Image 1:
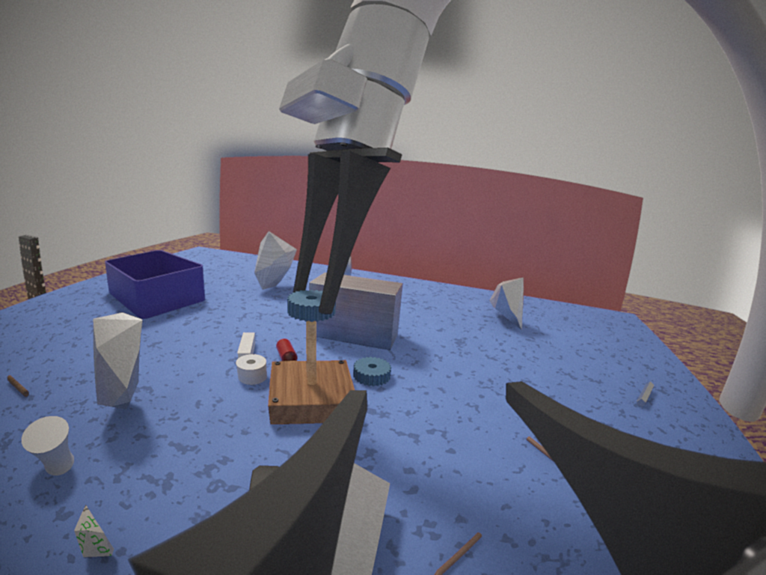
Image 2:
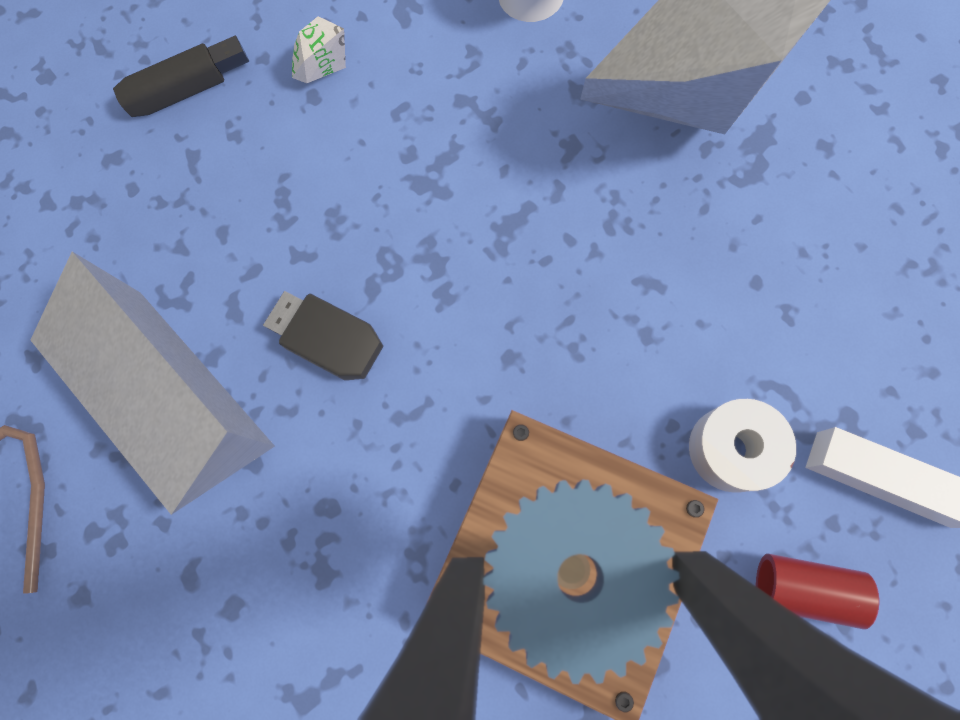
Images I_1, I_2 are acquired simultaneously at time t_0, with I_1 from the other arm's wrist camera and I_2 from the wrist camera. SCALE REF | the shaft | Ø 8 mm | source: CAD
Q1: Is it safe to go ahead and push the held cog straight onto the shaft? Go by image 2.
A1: Yes. It's lined up and straight, so push it straight on.
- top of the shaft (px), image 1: [311, 321]
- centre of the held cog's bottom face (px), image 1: [311, 312]
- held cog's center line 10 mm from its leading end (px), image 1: [311, 299]
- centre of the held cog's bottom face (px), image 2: [575, 573]
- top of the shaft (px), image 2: [571, 569]
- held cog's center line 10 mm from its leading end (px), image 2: [579, 577]
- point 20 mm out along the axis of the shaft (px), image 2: [581, 578]
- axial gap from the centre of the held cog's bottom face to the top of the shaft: 6.9 mm
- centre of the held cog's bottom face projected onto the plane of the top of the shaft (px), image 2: [572, 570]
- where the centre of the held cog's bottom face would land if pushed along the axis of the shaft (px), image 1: [311, 321]
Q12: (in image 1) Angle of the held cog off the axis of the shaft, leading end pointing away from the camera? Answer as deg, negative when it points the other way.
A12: 0
